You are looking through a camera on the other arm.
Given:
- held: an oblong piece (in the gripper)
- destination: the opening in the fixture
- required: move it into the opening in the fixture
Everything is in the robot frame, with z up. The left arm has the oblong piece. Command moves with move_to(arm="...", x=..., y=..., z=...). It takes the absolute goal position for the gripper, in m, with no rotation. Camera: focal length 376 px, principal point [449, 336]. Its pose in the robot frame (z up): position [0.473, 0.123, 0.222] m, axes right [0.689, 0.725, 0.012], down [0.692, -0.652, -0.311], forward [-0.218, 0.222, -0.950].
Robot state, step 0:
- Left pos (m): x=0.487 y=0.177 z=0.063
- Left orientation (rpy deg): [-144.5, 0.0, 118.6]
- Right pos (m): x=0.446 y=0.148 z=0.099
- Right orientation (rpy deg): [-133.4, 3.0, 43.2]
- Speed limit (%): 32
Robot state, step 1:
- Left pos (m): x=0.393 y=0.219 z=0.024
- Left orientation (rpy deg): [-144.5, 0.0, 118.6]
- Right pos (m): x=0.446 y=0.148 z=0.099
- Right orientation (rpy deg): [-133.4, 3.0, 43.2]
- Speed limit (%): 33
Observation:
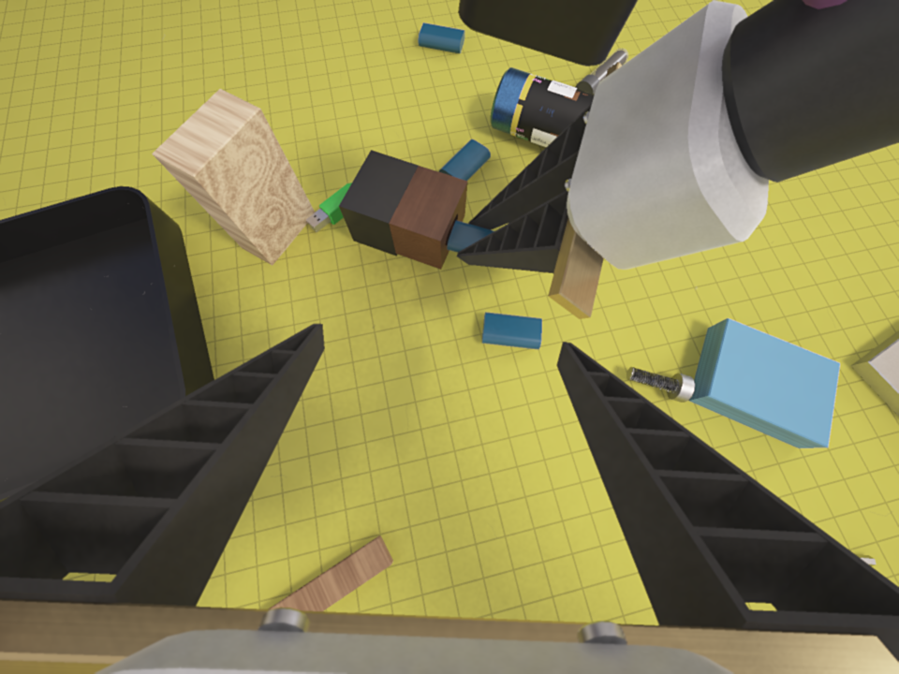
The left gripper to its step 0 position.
move_to(arm="left", x=0.487, y=0.177, z=0.063)
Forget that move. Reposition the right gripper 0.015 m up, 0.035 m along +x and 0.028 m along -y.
move_to(arm="right", x=0.481, y=0.120, z=0.114)
